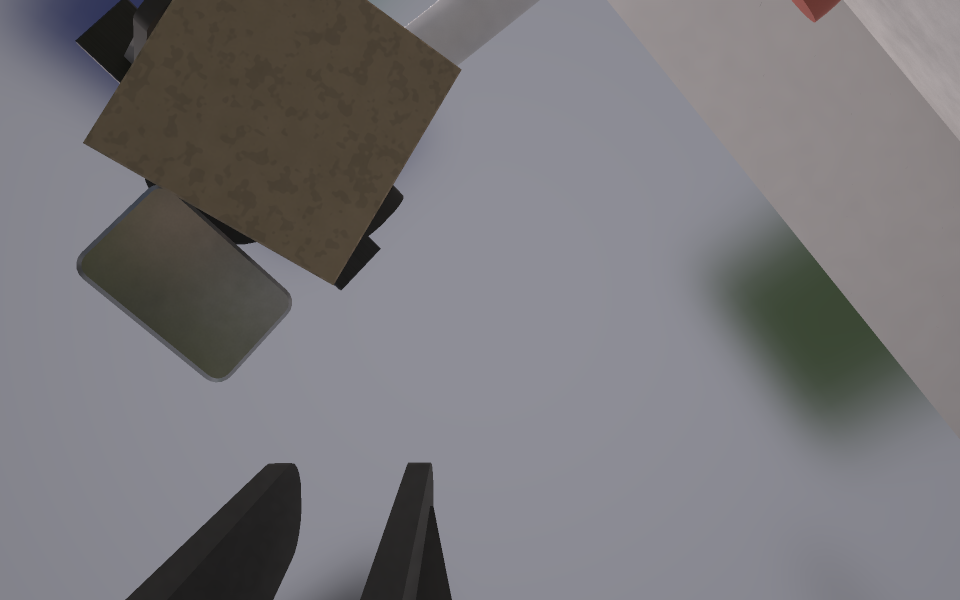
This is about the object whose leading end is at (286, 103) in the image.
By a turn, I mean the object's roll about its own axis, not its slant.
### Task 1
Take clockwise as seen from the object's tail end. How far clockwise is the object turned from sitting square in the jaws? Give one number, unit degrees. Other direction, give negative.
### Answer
13.4
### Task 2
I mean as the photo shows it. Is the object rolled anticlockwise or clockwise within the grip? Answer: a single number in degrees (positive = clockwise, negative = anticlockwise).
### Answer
-13.4
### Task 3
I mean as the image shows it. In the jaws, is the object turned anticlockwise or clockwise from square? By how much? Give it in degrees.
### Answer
13.4° anticlockwise
